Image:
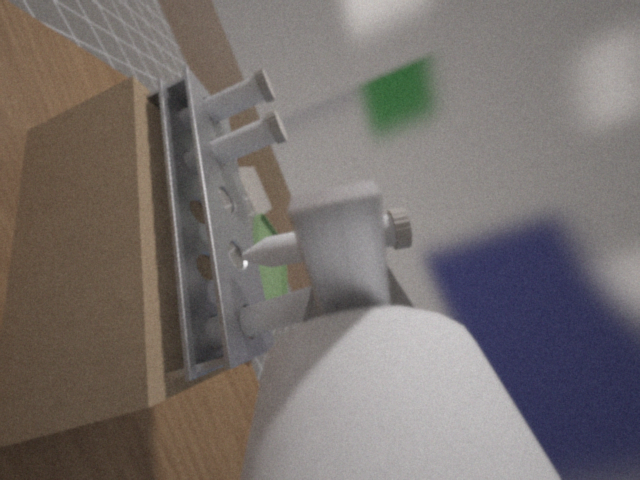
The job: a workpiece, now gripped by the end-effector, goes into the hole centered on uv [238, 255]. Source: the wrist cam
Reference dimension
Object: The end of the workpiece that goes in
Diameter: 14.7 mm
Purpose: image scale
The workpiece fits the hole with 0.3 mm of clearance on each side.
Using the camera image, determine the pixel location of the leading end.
(243, 257)
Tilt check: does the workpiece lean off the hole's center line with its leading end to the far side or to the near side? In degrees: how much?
1° to the near side
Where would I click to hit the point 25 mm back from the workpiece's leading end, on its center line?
(293, 248)
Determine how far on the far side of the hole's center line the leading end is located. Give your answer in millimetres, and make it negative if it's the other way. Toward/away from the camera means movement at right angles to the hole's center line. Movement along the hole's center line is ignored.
-12.6
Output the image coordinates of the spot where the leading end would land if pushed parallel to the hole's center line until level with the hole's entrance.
(227, 262)
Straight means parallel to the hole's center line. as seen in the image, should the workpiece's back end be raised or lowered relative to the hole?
it should be raised.
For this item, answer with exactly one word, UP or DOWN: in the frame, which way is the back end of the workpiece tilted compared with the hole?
DOWN
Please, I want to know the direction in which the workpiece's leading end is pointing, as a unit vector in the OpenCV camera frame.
[-0.98, 0.18, 0.11]
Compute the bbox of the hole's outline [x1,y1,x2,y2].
[229, 242, 245, 269]
